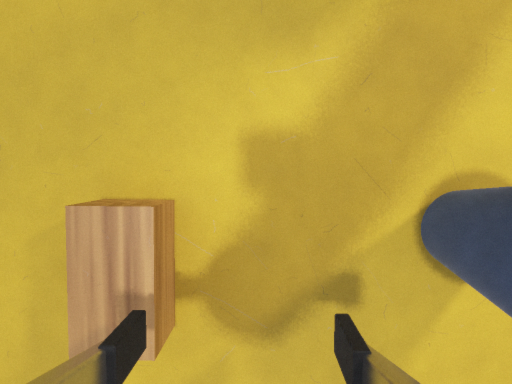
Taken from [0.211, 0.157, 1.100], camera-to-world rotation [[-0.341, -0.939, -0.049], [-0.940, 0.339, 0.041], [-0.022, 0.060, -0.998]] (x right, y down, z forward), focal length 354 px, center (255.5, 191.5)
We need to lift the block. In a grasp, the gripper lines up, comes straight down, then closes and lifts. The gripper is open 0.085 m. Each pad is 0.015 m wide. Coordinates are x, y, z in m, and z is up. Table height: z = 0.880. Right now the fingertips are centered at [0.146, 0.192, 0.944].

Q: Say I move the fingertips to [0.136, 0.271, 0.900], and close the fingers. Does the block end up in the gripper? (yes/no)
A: no
